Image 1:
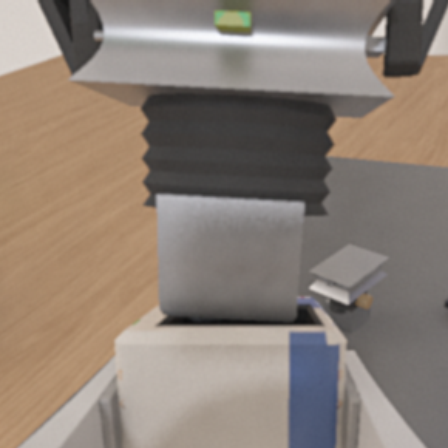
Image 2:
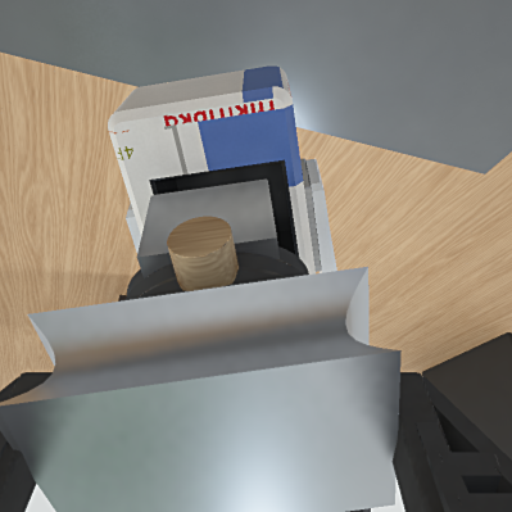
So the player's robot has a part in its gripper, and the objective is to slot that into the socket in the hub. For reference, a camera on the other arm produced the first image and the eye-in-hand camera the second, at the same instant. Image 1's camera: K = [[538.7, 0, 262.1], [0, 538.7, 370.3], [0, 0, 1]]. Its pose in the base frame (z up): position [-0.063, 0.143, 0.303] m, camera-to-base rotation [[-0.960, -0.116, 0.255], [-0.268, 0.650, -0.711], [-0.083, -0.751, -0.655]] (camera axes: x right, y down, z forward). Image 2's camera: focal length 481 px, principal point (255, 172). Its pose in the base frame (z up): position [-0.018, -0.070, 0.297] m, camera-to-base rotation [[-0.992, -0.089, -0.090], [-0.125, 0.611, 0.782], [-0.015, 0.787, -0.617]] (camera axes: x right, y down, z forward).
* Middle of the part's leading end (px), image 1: (233, 303)
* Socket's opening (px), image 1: (242, 313)
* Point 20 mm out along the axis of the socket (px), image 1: (242, 227)
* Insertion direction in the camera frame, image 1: [0.00, 0.97, 0.25]
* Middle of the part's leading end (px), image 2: (218, 230)
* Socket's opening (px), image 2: (228, 228)
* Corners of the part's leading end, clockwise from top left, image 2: (155, 194), (264, 179), (276, 262), (178, 276)
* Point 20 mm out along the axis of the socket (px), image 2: (224, 273)
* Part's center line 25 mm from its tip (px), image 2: (218, 298)
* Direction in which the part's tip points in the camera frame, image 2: [-0.06, -0.51, 0.86]
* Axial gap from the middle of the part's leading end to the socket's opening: 2.3 mm
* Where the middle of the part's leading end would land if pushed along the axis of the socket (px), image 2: (219, 226)
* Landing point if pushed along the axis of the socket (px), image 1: (233, 313)

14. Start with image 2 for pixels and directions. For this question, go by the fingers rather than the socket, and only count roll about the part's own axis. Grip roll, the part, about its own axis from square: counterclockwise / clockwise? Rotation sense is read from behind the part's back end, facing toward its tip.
Counterclockwise

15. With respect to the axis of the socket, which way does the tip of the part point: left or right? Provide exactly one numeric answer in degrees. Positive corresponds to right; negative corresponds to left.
-4.4

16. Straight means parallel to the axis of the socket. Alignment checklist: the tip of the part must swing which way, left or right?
right

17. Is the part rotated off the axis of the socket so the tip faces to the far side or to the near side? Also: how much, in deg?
4.8° to the near side

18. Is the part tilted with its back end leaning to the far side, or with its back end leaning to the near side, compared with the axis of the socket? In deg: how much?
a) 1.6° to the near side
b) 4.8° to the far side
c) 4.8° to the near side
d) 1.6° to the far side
b

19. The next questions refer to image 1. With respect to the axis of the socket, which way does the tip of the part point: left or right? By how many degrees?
2.6° left
